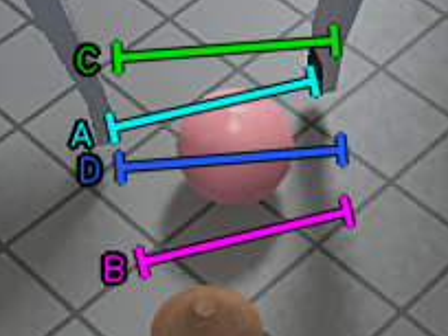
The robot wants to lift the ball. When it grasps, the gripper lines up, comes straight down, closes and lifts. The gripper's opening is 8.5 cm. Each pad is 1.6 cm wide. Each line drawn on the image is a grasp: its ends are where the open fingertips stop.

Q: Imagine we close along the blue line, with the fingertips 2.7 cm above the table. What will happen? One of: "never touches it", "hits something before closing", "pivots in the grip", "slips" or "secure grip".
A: secure grip
